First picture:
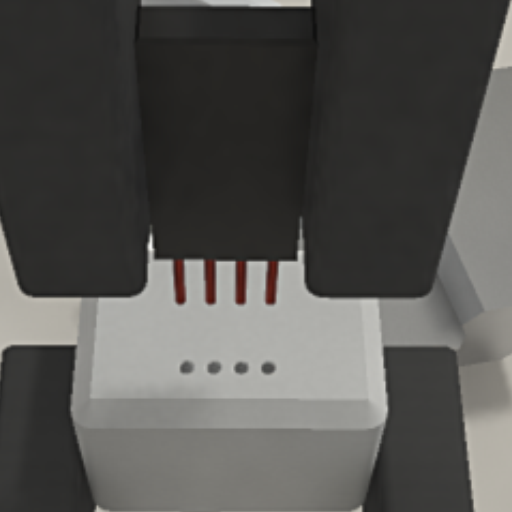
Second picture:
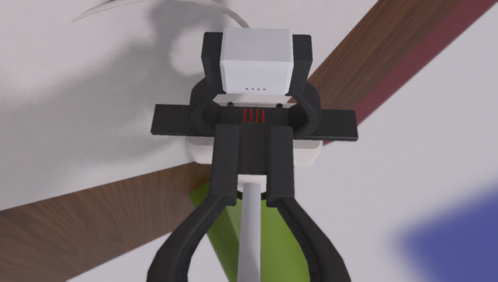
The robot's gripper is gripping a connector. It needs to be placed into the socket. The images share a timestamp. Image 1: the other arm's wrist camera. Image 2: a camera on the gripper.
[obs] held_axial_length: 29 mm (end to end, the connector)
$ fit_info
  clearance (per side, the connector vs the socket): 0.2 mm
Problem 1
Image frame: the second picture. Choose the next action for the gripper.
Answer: It's lined up and straight, so guide it straight in.
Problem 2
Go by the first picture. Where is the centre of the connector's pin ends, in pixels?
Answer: [225, 300]
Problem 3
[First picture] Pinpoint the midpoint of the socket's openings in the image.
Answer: [227, 367]
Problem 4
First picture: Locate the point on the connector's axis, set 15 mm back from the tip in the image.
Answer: [225, 177]
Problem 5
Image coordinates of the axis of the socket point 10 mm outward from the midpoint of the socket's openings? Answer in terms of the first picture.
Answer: [226, 303]
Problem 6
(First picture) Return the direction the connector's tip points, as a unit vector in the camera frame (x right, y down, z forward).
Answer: [-0.01, 0.51, 0.86]
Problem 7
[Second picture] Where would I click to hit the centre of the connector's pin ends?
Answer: [254, 109]
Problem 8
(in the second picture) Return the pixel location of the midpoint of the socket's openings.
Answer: [255, 89]
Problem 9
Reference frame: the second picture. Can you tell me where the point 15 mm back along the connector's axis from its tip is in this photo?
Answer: [253, 141]
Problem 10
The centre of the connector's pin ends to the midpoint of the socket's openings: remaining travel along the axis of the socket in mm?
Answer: 10 mm
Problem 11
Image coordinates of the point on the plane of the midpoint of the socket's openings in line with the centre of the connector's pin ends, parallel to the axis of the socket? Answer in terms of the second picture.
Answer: [254, 89]
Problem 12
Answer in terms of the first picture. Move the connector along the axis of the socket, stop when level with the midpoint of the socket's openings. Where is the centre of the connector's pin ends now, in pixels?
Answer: [225, 367]
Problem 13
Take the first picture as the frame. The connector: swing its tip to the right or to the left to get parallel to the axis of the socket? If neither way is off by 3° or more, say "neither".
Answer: neither
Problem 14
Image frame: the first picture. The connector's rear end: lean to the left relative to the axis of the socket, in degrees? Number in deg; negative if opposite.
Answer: -0.2
